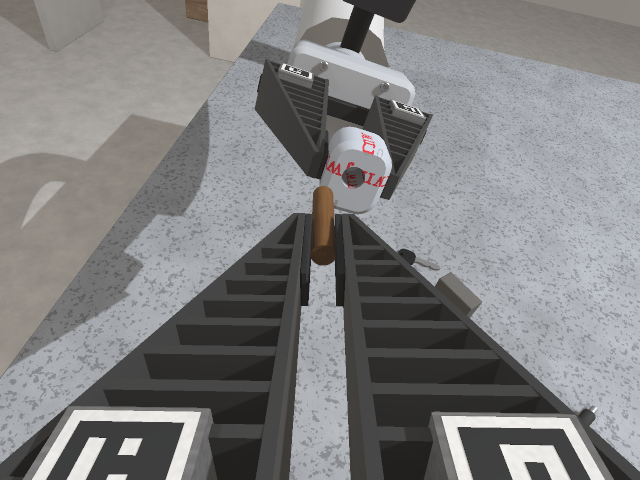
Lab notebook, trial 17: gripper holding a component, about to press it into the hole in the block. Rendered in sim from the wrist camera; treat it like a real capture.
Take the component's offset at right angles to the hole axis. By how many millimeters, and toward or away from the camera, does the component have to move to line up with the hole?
1.6 mm away from the camera.
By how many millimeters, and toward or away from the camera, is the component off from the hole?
1.6 mm toward the camera.
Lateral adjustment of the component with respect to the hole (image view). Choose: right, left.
Right
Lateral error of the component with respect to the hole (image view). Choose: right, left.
Left
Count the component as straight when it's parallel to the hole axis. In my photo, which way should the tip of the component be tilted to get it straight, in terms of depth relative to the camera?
Away from the camera
